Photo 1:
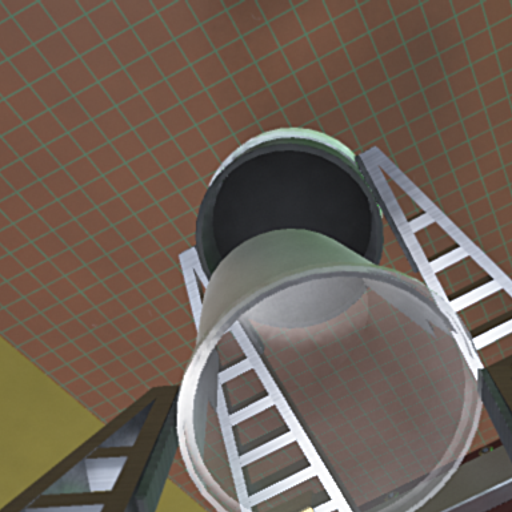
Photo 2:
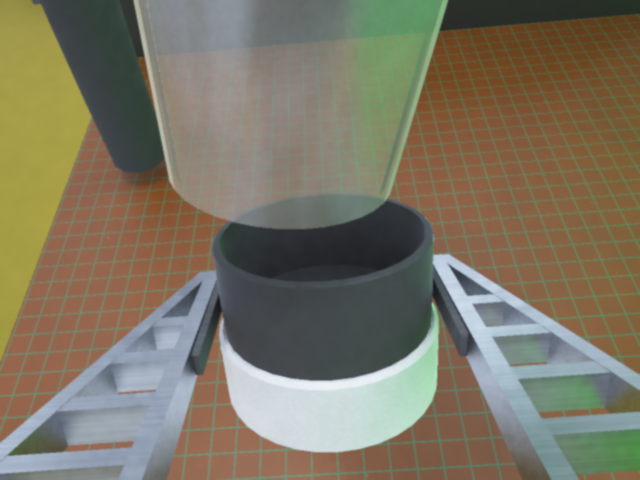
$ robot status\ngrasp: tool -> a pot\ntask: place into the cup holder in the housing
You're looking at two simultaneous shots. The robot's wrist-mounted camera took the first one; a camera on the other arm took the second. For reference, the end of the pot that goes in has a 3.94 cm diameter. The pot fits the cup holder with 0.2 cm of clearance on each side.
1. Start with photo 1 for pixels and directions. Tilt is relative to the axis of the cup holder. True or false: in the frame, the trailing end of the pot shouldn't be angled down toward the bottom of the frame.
True
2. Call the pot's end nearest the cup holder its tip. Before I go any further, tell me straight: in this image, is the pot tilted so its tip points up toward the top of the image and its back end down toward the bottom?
Yes
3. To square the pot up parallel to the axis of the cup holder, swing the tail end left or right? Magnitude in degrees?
11° left
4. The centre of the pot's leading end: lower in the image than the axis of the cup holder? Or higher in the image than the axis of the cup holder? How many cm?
1.32 cm lower
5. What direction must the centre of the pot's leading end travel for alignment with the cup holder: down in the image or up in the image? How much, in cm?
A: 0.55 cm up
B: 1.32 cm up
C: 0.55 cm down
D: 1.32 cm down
B
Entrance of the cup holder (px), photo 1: (289, 239)
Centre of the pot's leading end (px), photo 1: (288, 312)
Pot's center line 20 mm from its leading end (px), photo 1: (304, 346)
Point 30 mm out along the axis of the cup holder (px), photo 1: (284, 269)
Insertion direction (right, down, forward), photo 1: [-0.02, -0.31, 0.95]
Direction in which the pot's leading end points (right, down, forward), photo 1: [-0.22, -0.36, 0.91]
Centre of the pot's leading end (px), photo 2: (282, 170)
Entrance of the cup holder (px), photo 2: (321, 230)
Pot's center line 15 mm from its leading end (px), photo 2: (286, 87)
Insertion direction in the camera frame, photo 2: [0.07, 0.90, 0.42]
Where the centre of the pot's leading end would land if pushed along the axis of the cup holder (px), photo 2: (291, 258)
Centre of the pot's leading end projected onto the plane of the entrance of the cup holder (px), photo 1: (291, 291)
